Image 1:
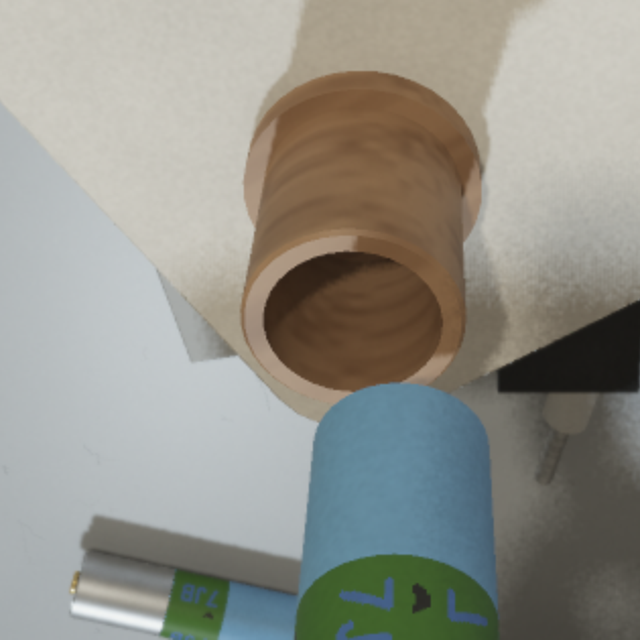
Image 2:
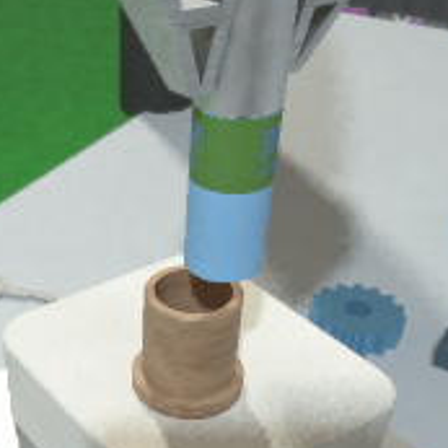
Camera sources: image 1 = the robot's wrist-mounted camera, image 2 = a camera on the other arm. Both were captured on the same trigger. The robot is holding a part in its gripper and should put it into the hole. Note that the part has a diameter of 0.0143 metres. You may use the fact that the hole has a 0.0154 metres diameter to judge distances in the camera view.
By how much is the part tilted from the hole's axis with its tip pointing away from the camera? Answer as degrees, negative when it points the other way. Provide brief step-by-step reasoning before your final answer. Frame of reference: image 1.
Tip at (401,446)
10 mm back along its center line: (398,543)
If it were straight, that would be at (398,543)
The difference has a component of 0.0 px toward the camera
At about 9.39 px/mm, that's 0.0 / 9.39 = 0.0 mm
Its back end leans asin(0.0 / 10) = 0° that way
=> 0

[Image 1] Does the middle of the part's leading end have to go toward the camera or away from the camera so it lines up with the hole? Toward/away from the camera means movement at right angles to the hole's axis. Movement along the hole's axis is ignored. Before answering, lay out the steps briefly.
Image 1: tip at (401,446), hole at (352,323)
Image 2: tip at (222,262), hole at (193,290)
Let g be the gap along the axis, d the offset away from image 1's camera, and s the offset to the right in image 1
s ≈ 4.5 mm
In image 1 it looks 9.5 mm out along the axis: 0.64 g + 0.77 d - 0.02 s = 9.5
In image 2 it looks 5.3 mm out along the axis: 0.83 g - 0.56 d + 0.04 s = 5.3
Solving: g = 9.3 mm, d = 4.7 mm
=> toward
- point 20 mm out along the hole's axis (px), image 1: (339,502)
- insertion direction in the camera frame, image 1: [0.03, -0.49, 0.87]
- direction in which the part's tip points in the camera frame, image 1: [0.03, -0.49, 0.87]
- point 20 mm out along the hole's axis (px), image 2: (200,196)
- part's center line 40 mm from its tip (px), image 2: (244,34)
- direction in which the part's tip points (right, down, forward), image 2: [0.01, 0.76, 0.65]
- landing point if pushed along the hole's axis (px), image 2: (218,304)
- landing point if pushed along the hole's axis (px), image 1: (403,368)
